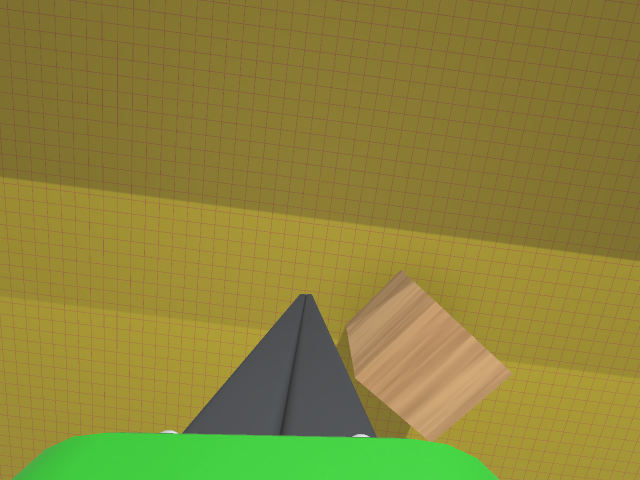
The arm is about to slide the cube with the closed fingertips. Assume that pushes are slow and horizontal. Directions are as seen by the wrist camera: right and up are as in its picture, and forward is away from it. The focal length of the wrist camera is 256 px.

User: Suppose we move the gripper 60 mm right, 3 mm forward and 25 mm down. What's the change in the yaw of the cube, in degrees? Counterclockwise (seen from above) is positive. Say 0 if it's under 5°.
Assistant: 0

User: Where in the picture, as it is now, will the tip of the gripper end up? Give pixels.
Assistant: (403, 338)

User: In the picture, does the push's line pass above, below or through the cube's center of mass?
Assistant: Through it
